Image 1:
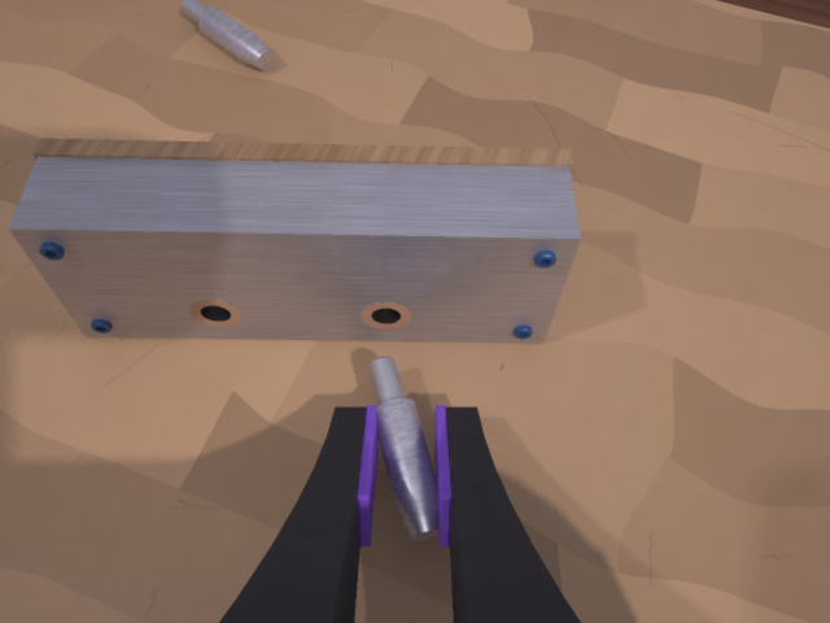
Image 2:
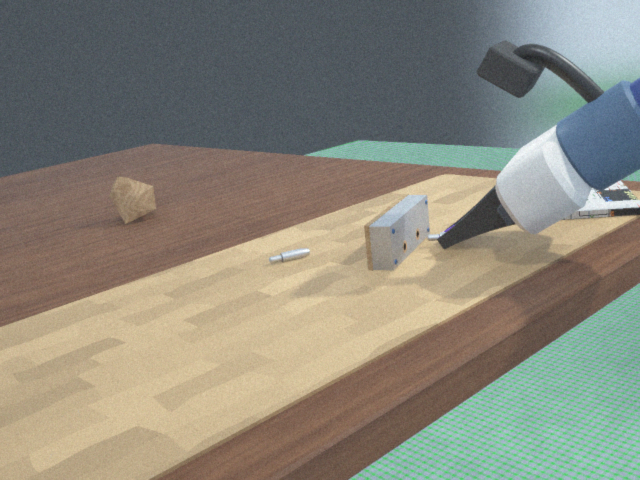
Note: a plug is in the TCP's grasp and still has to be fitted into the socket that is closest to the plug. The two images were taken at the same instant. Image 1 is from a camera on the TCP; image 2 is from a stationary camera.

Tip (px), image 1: [381, 361]
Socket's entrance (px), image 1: [386, 316]
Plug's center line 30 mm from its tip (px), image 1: [418, 501]
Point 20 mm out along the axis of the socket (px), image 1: [383, 403]
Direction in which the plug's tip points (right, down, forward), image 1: [-0.25, -0.81, 0.53]
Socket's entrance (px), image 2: [417, 234]
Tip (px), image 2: [427, 238]
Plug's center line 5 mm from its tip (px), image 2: [433, 237]
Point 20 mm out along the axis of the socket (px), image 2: [439, 234]
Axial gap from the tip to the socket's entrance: 9.0 mm
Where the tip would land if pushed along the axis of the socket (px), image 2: [417, 237]
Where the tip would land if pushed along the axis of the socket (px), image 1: [382, 323]
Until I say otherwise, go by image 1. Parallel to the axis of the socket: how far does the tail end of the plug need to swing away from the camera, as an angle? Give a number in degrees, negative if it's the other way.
1
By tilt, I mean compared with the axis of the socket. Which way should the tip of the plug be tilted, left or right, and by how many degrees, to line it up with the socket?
Right, 14 degrees
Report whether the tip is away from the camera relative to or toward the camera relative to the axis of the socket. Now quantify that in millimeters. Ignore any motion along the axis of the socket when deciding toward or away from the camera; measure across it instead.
Away, 3.1 mm
